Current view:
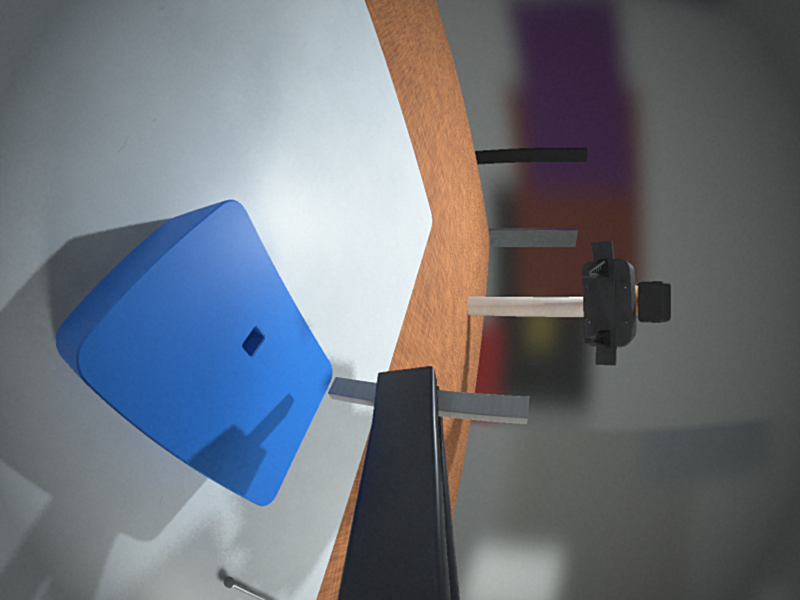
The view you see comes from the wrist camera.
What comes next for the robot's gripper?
Shift the grasped rectangular piece 12.4 mm toward the top of the picture and 36.0 mm nearer to the camera. Then guide it straight in.
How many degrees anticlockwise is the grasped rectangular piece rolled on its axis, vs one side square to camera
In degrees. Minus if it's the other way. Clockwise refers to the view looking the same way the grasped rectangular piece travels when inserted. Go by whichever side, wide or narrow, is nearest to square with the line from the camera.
-29
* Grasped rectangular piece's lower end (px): (334, 387)
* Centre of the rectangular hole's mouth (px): (253, 341)
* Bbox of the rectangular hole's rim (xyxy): [241, 325, 265, 357]
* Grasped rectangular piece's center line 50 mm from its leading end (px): (452, 404)
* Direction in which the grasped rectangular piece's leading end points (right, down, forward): [-0.93, -0.02, 0.37]
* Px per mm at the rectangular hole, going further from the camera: 2.0
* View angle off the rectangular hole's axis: 43°
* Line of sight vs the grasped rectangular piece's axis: 58°
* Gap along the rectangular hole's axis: 14.0 mm
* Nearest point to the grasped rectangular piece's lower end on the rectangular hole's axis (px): (282, 345)
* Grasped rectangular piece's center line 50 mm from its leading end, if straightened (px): (452, 404)
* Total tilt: 0°
